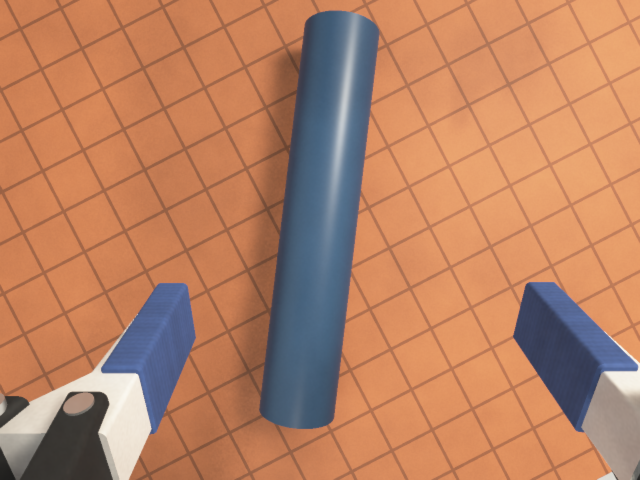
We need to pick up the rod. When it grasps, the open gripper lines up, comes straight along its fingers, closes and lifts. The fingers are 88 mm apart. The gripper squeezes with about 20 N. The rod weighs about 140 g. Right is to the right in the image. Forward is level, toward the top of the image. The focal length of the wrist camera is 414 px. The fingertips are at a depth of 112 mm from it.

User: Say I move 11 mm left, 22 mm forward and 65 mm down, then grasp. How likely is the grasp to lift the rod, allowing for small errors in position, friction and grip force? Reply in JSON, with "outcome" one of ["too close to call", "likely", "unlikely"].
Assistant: {"outcome": "too close to call"}

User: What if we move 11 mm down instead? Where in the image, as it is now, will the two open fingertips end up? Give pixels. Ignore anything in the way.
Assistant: (203, 305) and (500, 304)

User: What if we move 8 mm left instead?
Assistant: (164, 311) and (490, 310)

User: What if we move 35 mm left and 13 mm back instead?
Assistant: (62, 358) and (389, 357)

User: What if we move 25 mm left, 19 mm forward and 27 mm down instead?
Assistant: (142, 240) and (404, 240)
